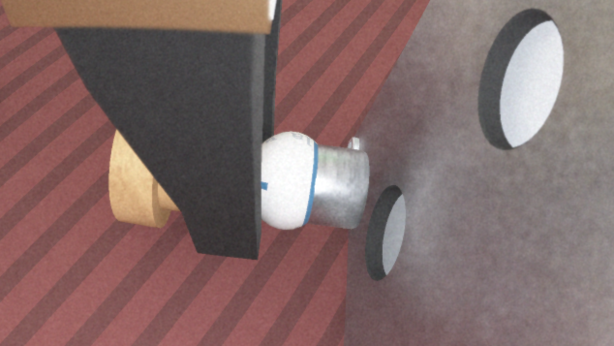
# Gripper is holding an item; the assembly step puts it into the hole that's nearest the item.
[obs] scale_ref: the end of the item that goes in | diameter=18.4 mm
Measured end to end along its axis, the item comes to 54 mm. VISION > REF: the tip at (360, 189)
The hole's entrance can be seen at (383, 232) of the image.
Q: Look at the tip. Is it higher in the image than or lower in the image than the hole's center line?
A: higher

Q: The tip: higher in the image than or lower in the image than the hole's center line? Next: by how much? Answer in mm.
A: higher, 8.4 mm

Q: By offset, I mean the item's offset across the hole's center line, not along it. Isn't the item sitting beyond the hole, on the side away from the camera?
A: Yes

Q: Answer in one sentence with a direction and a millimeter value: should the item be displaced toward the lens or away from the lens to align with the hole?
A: It should be displaced 6.9 mm toward the lens.
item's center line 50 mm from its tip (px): (147, 160)
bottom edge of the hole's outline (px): (373, 277)
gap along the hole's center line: 5.2 mm

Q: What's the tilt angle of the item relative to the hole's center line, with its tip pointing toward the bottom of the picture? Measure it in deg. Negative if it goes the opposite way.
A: -4.3

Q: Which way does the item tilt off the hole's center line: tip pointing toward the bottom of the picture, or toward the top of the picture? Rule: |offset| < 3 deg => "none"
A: up
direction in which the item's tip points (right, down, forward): [0.99, 0.13, -0.04]
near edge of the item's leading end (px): (367, 190)

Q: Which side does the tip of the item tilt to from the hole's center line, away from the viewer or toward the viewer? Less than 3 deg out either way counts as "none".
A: toward
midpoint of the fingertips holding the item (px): (238, 191)
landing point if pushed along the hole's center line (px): (380, 194)
